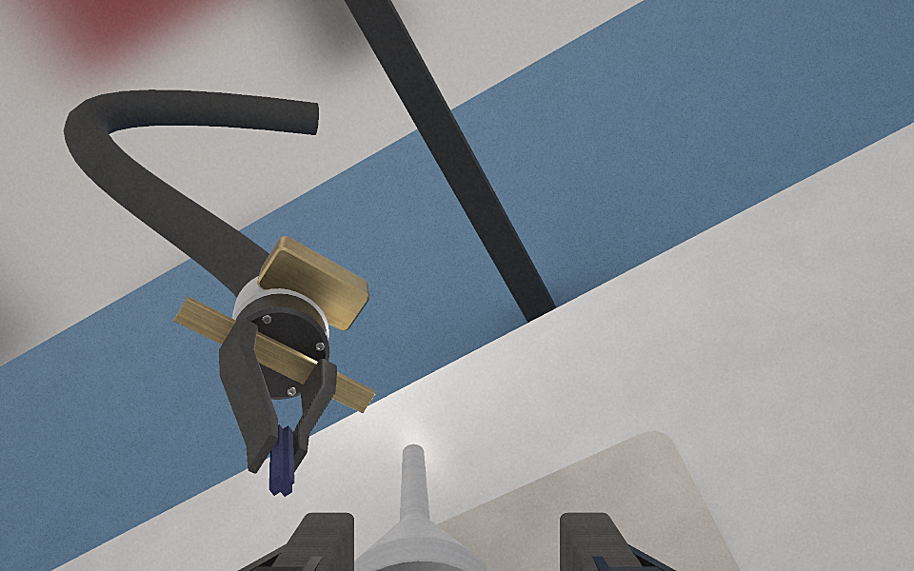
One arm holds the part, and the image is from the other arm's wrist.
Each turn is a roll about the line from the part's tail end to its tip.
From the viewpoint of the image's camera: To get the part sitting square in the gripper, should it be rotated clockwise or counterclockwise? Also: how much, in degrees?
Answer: counterclockwise, 27°

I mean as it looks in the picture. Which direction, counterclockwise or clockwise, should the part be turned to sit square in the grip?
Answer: counterclockwise

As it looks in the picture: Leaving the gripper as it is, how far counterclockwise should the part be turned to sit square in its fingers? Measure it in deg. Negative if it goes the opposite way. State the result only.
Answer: 27

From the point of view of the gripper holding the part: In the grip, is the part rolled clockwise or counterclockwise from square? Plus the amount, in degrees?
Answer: counterclockwise, 27°
